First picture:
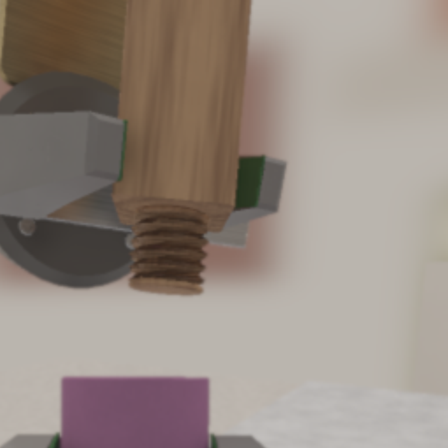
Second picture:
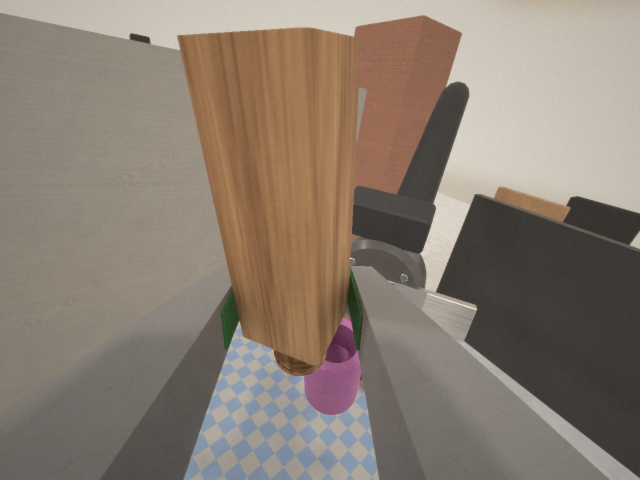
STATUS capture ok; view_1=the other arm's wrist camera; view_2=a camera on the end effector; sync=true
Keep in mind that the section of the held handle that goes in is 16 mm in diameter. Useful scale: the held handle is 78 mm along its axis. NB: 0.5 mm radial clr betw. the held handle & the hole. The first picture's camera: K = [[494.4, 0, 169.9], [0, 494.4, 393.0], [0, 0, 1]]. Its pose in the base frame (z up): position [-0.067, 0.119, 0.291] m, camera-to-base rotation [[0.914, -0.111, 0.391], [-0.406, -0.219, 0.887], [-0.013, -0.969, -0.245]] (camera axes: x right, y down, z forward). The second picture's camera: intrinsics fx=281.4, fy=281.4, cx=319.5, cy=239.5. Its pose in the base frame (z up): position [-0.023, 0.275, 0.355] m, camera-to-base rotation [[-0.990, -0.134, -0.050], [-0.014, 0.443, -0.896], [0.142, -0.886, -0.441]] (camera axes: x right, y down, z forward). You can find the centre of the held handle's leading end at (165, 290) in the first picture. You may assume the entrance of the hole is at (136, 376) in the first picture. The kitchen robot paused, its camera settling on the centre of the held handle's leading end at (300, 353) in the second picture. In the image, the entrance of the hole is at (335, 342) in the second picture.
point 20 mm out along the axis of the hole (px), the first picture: (136, 254)
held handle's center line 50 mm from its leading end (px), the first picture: (187, 30)
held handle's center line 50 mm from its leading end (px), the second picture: (289, 201)
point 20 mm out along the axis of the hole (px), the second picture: (339, 308)
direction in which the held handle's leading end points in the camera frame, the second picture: [0.01, 0.85, 0.53]
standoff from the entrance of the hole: 17.5 mm
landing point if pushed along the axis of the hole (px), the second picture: (301, 381)
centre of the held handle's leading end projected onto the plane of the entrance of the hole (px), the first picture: (165, 376)

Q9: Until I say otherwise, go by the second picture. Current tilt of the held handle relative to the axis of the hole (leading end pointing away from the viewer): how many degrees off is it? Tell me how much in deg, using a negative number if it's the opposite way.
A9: -5

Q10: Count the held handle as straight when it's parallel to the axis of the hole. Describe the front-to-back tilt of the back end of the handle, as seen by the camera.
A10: Leaning away from the camera

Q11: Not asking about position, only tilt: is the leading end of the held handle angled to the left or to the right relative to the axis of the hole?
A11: right

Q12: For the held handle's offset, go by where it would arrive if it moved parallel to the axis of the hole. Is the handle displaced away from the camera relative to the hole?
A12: No

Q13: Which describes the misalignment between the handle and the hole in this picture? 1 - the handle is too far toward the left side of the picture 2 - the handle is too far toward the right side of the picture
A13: 1
